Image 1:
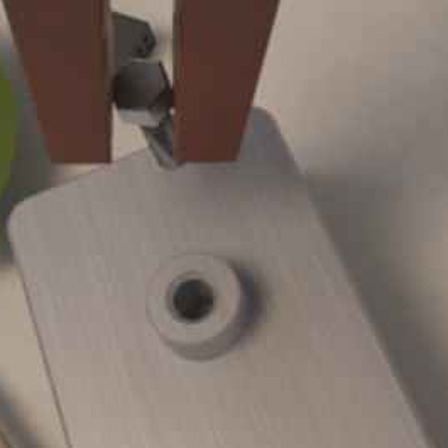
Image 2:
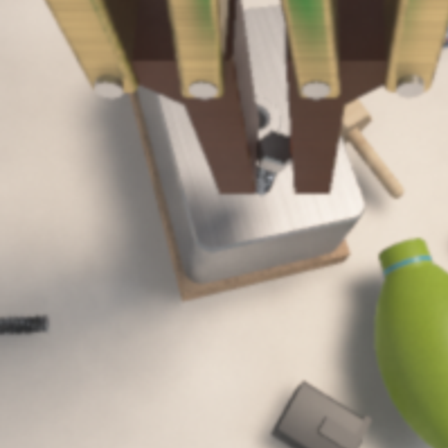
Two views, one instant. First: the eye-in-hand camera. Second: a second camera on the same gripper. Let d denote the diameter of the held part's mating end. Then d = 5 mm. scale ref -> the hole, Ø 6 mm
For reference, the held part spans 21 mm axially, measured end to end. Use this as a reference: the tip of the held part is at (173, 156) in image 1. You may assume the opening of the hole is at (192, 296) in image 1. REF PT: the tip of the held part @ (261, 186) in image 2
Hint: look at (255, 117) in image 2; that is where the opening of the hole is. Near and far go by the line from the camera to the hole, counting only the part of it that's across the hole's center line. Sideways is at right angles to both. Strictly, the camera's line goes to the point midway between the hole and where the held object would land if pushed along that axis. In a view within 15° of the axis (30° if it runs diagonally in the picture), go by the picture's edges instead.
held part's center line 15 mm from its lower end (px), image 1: (149, 106)
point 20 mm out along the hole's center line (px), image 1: (159, 242)
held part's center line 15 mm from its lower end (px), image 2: (272, 159)
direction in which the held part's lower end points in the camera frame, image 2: [-0.23, 0.43, 0.87]
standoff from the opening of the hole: 2.9 mm
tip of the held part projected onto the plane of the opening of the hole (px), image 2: (258, 191)
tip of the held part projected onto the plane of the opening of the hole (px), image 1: (177, 165)
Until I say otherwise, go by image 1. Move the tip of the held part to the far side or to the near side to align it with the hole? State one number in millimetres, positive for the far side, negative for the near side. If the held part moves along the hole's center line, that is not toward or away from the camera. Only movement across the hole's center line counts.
-19.5
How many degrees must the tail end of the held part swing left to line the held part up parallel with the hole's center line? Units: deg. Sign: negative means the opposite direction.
0
